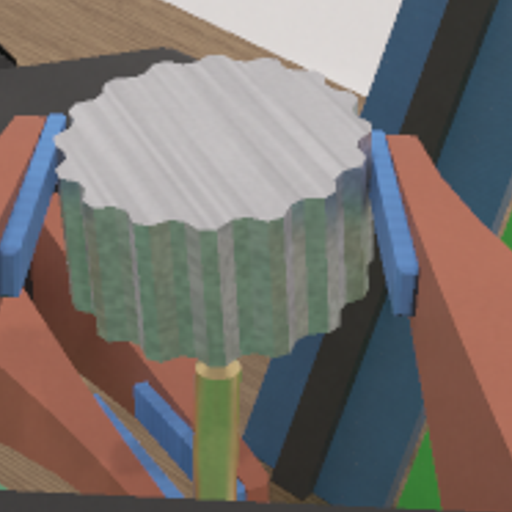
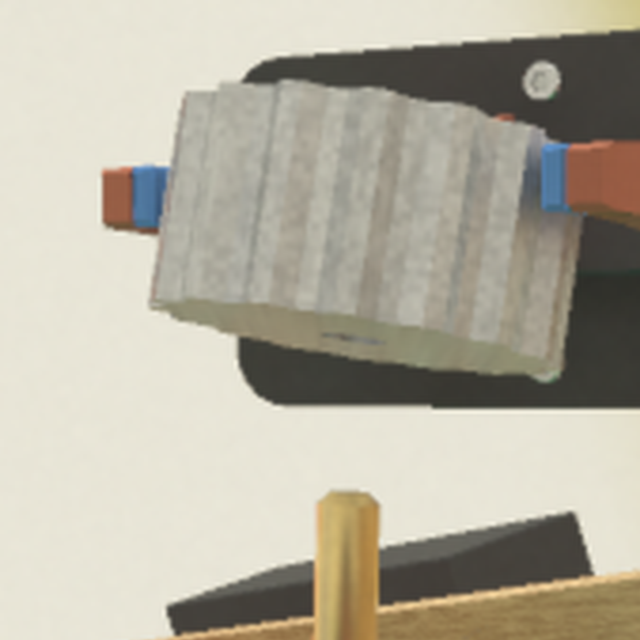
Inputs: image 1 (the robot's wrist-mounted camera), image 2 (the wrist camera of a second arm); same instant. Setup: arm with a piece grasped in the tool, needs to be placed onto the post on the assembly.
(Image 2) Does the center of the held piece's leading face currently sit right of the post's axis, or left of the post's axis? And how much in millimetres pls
Right, 0.1 mm
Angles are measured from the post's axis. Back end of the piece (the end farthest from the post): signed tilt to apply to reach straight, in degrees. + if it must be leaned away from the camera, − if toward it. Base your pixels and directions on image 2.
-5°
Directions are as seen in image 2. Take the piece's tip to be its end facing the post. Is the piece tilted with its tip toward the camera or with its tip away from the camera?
It's tilted 5° with its tip toward the camera.
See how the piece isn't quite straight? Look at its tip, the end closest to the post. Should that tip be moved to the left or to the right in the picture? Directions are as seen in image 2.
Right
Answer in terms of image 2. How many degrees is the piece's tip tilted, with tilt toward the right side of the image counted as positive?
-7°
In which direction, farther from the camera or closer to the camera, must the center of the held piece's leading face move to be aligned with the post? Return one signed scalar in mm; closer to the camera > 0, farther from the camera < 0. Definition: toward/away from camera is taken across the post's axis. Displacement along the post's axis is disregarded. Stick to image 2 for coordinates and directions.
0.1
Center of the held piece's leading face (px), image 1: (220, 261)
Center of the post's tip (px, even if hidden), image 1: (218, 359)
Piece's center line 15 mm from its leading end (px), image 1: (212, 147)
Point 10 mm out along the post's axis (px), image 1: (220, 281)
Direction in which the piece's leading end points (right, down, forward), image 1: [0.04, 0.91, 0.40]
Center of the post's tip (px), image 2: (348, 492)
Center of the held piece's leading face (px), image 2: (353, 338)
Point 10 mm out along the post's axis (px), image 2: (351, 370)
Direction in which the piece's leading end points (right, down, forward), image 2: [-0.15, 0.99, -0.05]
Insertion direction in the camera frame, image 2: [-0.03, 1.00, 0.05]
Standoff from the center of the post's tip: 12.6 mm
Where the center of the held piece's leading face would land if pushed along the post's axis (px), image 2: (349, 492)
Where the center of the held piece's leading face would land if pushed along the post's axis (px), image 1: (218, 360)
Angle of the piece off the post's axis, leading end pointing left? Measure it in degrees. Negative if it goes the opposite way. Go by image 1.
-4
